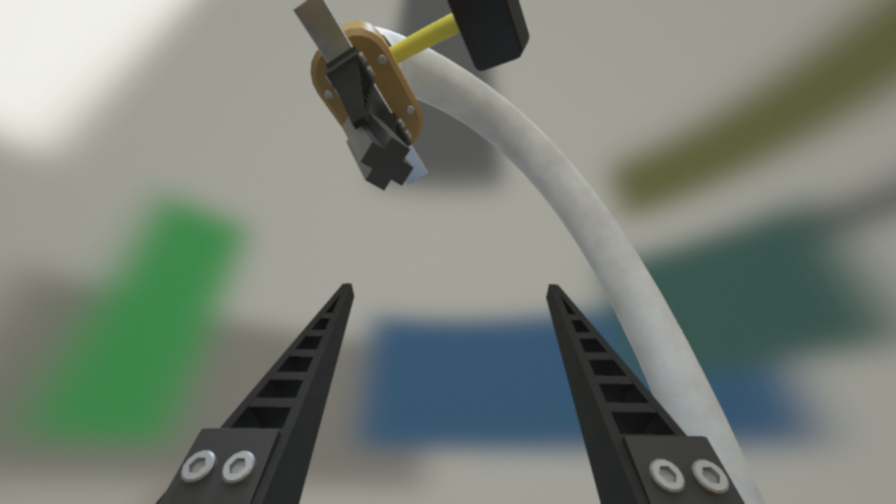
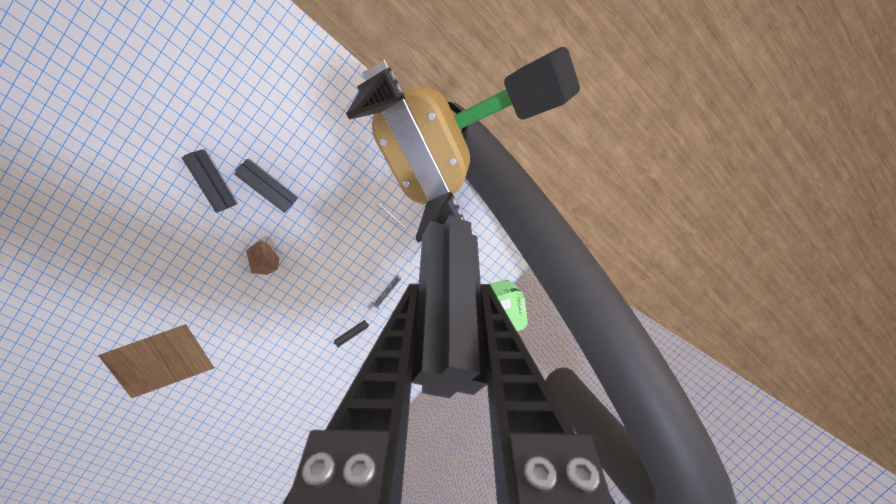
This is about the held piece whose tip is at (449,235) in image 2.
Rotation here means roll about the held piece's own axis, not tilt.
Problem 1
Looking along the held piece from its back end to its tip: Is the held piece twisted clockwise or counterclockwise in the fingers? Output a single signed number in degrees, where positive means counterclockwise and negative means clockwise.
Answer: -24.2
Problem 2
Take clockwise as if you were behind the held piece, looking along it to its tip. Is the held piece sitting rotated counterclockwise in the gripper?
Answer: No
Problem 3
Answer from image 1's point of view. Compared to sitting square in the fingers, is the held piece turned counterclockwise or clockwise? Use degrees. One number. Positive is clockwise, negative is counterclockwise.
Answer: -24.2
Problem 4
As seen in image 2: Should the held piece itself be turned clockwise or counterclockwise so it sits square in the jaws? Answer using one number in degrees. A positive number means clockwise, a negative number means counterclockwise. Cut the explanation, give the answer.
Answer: -24.2
